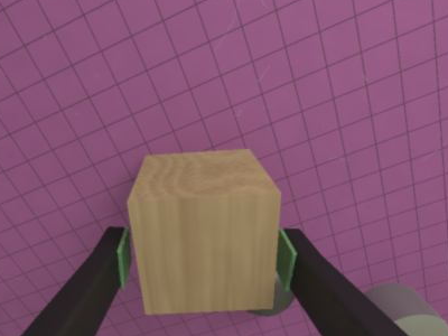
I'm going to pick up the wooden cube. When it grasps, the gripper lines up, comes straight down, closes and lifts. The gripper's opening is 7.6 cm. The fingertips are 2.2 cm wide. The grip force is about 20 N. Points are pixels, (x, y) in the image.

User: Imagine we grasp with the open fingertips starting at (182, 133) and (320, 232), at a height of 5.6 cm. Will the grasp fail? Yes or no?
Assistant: Yes
